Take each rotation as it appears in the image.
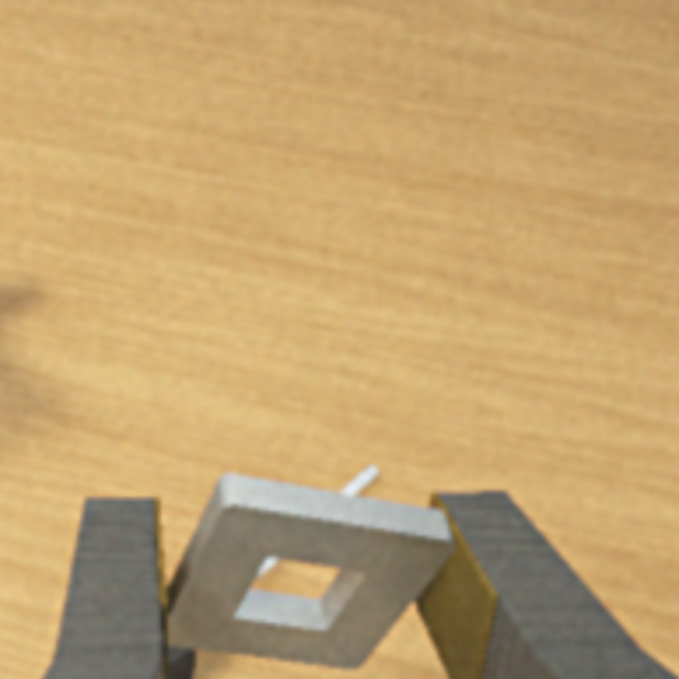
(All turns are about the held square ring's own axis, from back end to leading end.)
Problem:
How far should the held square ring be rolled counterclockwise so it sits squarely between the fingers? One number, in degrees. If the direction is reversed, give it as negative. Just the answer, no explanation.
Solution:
15
